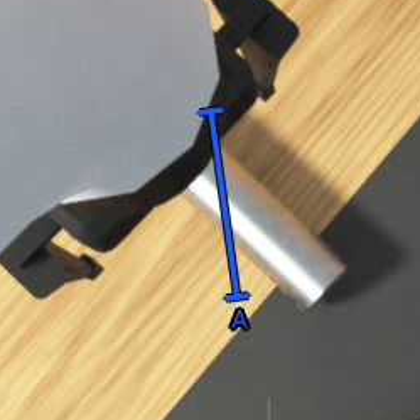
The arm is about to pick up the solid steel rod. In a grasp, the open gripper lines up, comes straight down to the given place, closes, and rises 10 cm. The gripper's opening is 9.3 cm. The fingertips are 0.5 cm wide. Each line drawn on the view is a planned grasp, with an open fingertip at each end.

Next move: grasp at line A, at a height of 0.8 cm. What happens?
It swings in the fingers, since they grip too far from its center of mass.
